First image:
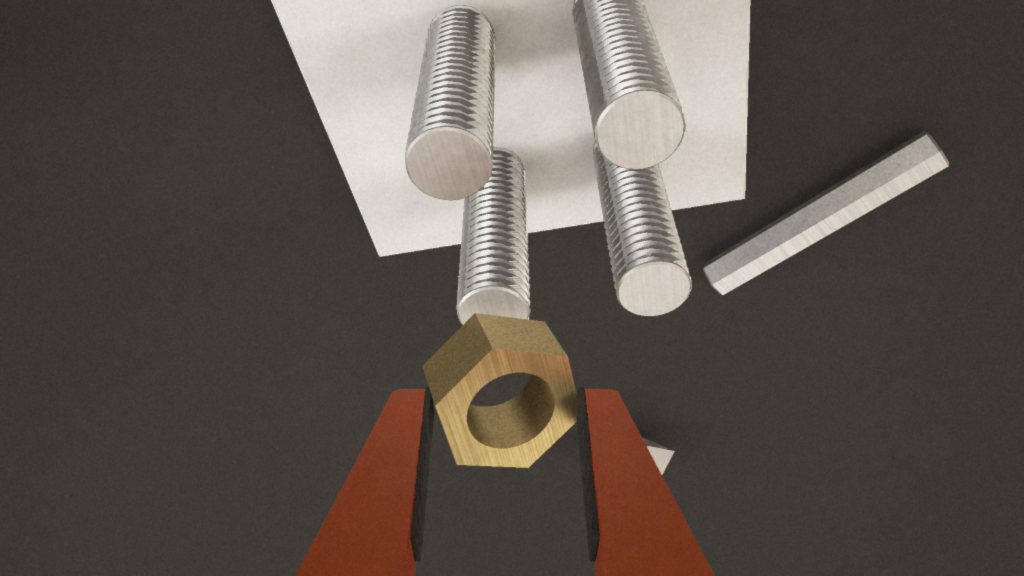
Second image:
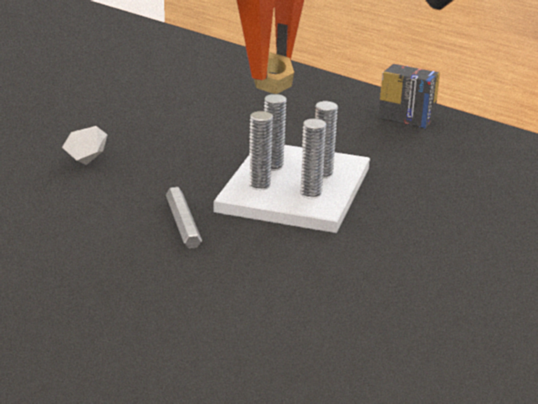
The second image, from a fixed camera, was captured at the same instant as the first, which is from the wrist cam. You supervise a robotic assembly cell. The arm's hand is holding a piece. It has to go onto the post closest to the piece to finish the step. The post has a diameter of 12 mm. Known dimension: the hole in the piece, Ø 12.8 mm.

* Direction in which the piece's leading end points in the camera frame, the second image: [-0.12, 0.65, 0.75]
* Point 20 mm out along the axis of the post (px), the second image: [276, 62]
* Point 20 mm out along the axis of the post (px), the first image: [491, 416]
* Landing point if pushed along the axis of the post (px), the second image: [271, 97]
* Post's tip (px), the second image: [275, 98]
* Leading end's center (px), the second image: [271, 80]
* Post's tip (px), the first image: [493, 314]

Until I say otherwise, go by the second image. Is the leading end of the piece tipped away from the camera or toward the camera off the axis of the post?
Away
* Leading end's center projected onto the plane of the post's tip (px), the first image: [493, 325]

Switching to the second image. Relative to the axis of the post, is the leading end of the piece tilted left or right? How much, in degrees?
Left, 6°

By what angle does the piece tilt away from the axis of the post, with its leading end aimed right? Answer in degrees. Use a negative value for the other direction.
-6

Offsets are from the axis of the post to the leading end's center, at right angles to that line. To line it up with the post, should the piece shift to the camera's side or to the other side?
the camera's side

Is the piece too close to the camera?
No.
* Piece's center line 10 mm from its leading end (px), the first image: [511, 410]
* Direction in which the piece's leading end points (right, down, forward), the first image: [-0.27, -0.44, 0.86]
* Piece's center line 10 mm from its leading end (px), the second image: [274, 66]
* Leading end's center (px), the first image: [492, 371]
